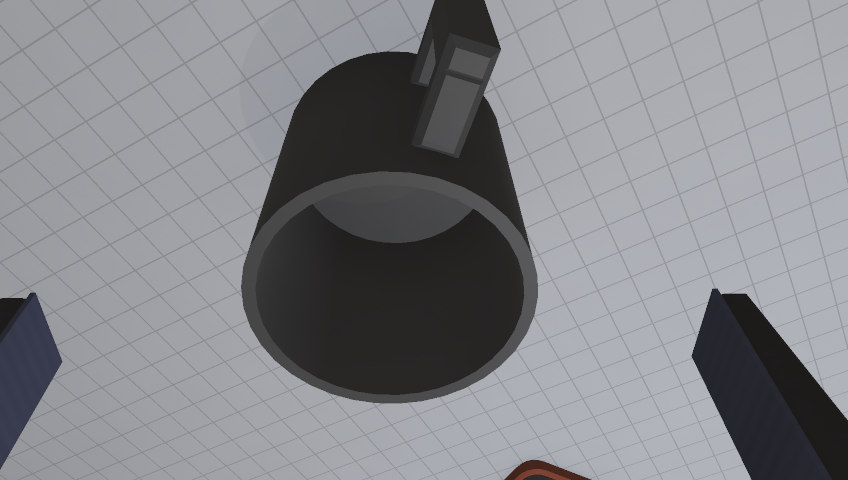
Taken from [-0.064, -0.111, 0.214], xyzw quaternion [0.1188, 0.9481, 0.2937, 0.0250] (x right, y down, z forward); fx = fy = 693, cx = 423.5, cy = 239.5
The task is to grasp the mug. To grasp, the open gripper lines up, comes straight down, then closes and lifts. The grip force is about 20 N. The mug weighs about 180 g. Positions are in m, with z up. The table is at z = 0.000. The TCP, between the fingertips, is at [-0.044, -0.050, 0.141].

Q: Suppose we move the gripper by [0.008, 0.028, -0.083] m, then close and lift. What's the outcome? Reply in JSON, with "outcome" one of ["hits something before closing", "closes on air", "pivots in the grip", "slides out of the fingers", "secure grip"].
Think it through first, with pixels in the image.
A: Open fingertips: [215, 199] and [560, 198]
Their height above the table: 0.058 m
Way in: clear.
The fingers overlap it by 0.020 m from their tips.
Width at the pads: 0.068 m
Once gripped, the pads press on it about 20° from head-on.
Weight: about 180 g
Center of mass: [399, 190], 0.012 m horizontally from the middle of where it's gripped
The pads can hold that.
Answer: {"outcome": "secure grip"}
